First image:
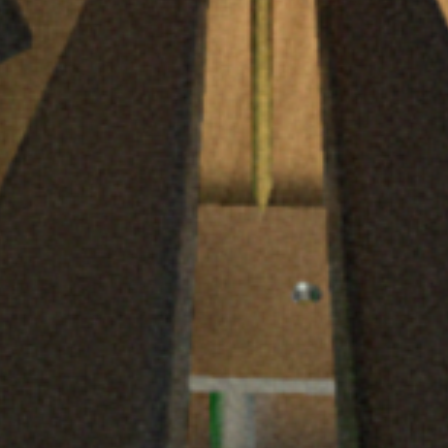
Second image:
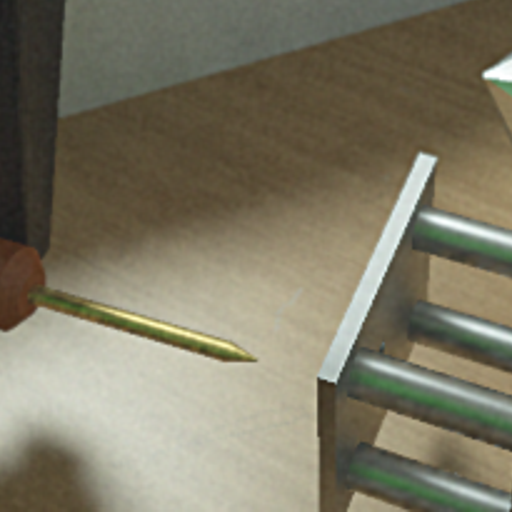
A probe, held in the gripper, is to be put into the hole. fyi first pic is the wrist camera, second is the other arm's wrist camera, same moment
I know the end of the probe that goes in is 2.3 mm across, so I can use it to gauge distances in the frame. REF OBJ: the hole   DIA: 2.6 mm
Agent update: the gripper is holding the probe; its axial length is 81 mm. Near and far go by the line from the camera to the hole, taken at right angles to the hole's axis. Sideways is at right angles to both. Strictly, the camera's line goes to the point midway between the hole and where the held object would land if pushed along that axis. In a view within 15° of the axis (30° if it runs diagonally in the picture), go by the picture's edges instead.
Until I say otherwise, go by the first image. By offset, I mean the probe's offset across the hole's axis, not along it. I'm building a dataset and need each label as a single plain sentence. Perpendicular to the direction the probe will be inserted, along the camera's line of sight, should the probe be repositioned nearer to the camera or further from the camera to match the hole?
It should be repositioned nearer to the camera.
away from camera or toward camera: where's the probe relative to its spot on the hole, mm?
away from camera, 1 mm
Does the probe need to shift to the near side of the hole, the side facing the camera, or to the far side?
near
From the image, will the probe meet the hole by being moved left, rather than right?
No
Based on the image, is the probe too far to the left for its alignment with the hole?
Yes
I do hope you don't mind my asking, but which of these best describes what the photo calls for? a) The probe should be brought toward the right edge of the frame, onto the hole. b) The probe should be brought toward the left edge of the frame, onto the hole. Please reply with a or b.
a
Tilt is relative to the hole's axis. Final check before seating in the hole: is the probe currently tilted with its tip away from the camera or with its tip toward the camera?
It is tilted with its tip 3° toward the camera.
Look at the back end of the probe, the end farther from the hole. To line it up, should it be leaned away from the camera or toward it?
Toward it
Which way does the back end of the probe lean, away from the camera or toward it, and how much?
Away from the camera, 3 degrees.
